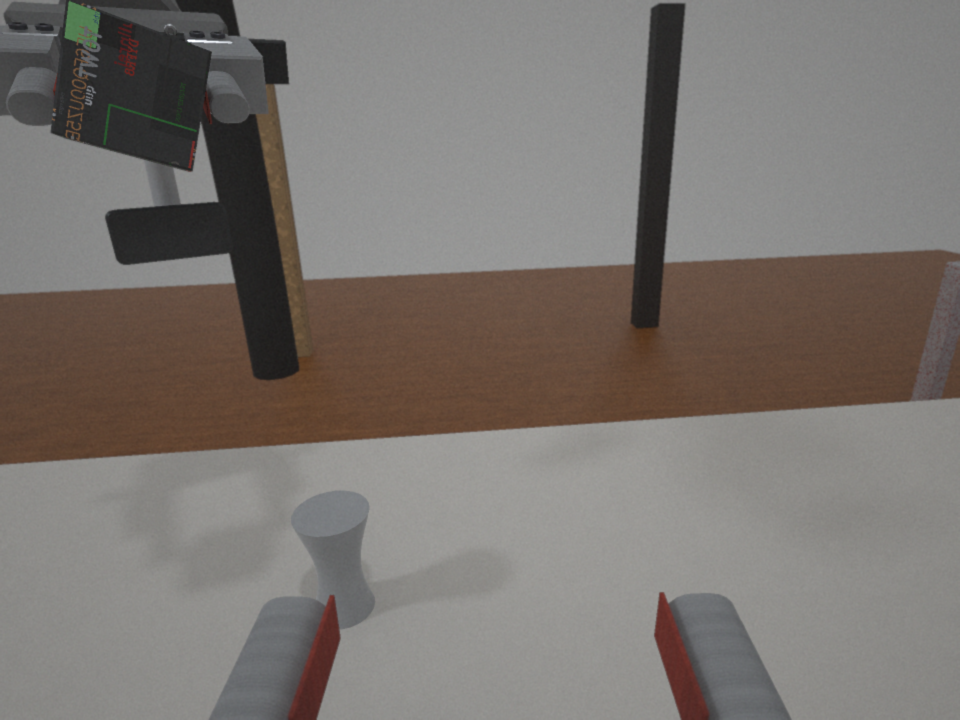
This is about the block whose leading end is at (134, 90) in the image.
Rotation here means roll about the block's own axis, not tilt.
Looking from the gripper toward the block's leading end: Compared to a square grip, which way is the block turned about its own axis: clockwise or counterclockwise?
Counterclockwise

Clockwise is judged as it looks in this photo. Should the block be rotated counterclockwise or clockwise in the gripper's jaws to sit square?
Counterclockwise

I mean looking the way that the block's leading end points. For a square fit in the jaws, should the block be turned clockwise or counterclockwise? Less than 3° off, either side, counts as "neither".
Clockwise

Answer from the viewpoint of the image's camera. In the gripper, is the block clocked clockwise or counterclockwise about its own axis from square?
Clockwise
